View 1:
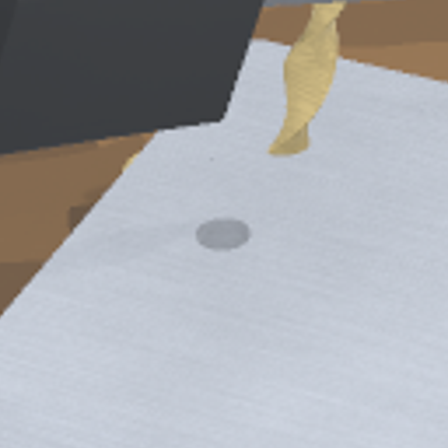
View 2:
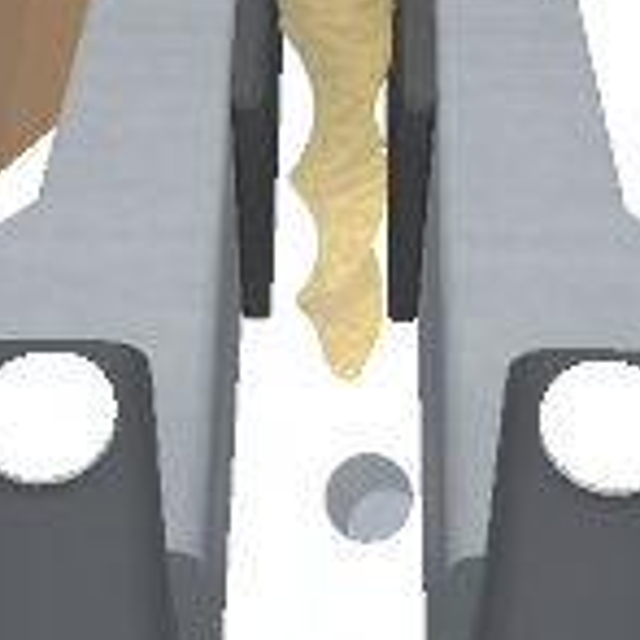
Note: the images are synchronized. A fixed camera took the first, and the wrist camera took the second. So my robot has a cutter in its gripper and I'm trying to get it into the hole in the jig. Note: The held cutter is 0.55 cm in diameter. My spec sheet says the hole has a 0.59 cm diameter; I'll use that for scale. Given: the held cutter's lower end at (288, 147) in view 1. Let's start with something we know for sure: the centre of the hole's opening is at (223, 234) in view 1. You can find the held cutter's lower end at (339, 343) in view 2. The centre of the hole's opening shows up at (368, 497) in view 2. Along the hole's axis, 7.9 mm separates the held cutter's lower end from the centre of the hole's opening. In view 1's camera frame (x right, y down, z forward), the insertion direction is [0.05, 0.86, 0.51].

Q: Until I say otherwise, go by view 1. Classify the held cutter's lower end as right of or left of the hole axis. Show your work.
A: Lower end at (288, 147), hole at (223, 234)
Gap along the axis ≈ 7.9 mm
Pushed straight in, it lands at (291, 207)
Its miss has a component of 70.1 px right
Scale that way ≈ 9.33 px/mm
Offset = 70.1 / 9.33 = 7.5 mm
=> right
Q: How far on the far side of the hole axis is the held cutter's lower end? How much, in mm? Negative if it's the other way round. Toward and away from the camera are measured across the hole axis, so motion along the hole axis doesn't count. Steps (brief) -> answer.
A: Lower end at (288, 147), hole at (223, 234)
Gap along the axis ≈ 7.9 mm
Pushed straight in, it lands at (291, 207)
Its miss has a component of 22.4 px farther from the camera
Scale that way ≈ 5.48 px/mm
Offset = 22.4 / 5.48 = 4.1 mm
=> 4.1
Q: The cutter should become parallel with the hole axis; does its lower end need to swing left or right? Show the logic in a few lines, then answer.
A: Lower end at (288, 147)
10 mm back along its center line: (308, 71)
If it were straight, that would be at (284, 70)
The difference has a component of 23.8 px right
At about 9.46 px/mm, that's 23.8 / 9.46 = 2.5 mm
Its upper end leans asin(2.5 / 10) = 14° that way, so its lower end points left
=> right
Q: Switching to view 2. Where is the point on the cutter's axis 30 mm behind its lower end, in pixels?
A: (336, 66)
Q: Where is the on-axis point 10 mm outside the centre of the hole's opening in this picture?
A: (354, 473)
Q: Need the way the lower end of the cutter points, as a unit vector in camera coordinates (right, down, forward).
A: [0.01, 0.57, 0.82]
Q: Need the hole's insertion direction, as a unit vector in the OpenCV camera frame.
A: [0.11, 0.37, 0.92]
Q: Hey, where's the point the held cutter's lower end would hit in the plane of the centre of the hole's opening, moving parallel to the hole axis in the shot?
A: (351, 370)
